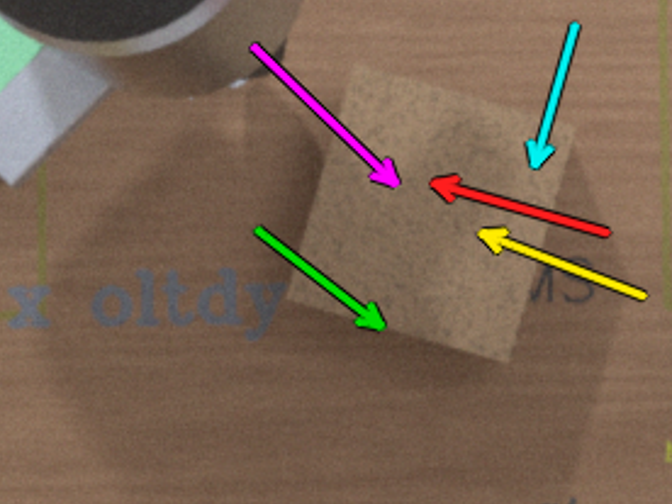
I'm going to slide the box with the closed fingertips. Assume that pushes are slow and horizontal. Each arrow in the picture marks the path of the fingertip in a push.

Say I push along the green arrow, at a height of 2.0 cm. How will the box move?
It slides, and turns counterclockwise by about 40° (seen from above).
